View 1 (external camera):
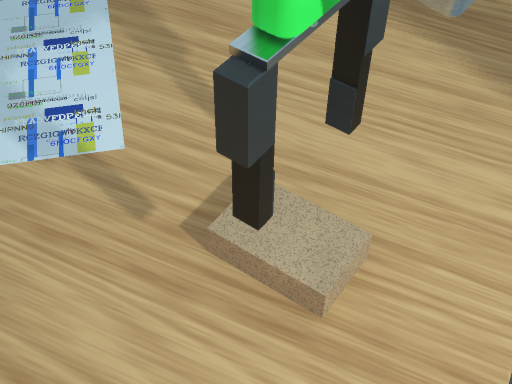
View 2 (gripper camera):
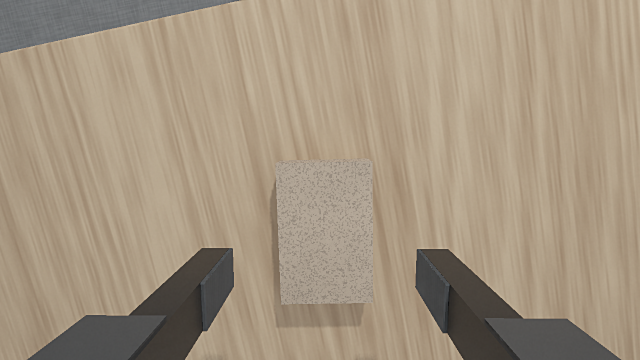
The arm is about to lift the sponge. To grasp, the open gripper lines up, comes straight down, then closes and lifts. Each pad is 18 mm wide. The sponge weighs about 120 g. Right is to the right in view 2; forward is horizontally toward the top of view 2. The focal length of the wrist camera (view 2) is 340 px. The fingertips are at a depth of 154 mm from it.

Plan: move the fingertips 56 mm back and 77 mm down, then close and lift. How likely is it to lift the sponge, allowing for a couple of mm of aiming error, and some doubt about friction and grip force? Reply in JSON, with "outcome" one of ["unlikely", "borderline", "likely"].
{"outcome": "likely"}

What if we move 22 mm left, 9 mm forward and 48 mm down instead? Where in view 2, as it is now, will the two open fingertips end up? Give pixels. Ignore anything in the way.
[217, 221] and [357, 221]

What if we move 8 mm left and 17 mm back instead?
[218, 301] and [397, 302]
